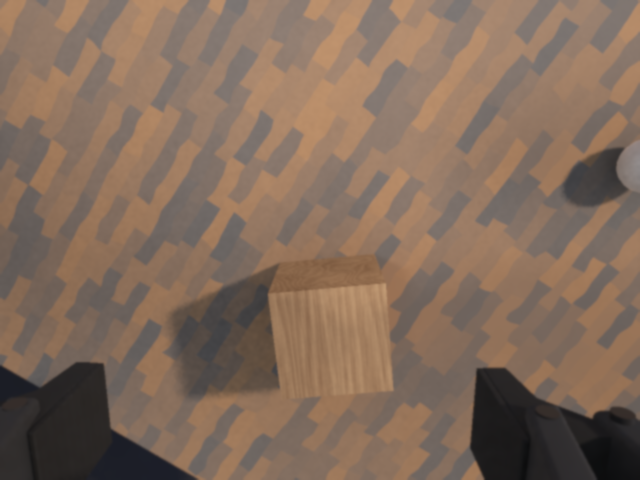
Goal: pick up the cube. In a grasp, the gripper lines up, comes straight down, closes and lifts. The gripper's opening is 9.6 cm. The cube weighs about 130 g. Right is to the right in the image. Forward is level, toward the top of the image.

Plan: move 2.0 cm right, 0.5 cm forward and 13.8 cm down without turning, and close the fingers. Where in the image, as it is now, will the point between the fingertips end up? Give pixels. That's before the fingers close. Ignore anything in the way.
(346, 257)

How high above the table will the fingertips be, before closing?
4.0 cm

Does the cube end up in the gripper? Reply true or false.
false

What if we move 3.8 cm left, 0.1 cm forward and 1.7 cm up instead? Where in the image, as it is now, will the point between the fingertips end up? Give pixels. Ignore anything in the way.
(114, 440)

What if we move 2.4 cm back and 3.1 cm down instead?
(298, 417)

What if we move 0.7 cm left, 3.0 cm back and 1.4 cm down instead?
(272, 467)

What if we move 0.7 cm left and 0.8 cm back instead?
(264, 432)

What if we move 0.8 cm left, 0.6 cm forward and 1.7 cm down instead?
(268, 352)

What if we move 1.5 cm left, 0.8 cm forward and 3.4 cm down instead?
(252, 326)

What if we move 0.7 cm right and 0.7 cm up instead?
(315, 420)
